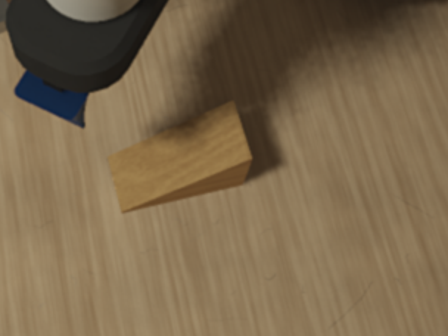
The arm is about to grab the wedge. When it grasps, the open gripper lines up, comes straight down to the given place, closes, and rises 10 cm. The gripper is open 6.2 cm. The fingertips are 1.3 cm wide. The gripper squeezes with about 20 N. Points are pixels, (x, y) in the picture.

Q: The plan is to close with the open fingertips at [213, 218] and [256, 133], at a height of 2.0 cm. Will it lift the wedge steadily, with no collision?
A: No
